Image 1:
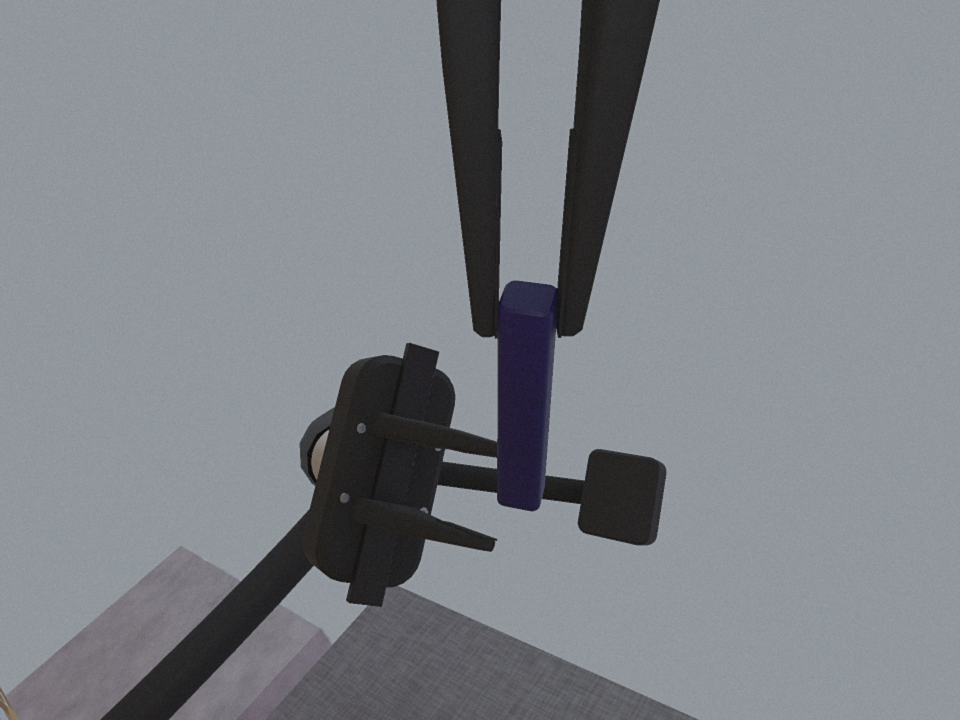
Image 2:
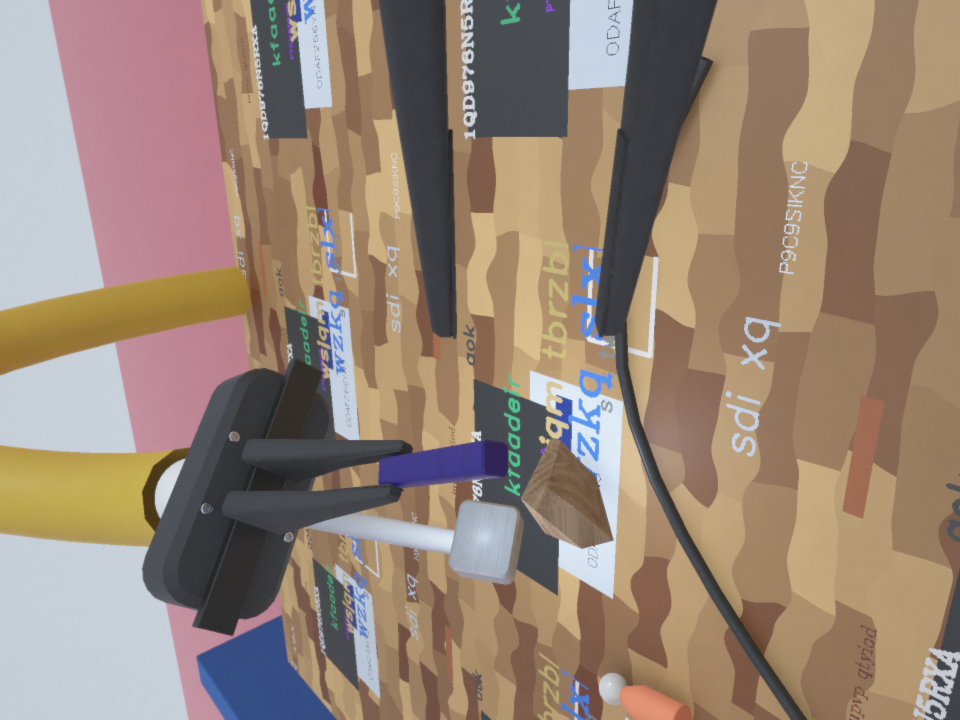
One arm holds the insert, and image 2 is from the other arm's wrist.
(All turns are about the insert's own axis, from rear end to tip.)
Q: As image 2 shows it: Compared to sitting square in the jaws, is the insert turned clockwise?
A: no

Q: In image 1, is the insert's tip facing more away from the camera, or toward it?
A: away

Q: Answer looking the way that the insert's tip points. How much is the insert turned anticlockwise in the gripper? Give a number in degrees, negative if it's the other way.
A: -15

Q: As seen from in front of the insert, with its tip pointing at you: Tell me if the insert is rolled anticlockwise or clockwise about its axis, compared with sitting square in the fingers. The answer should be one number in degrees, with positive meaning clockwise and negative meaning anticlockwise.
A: -15
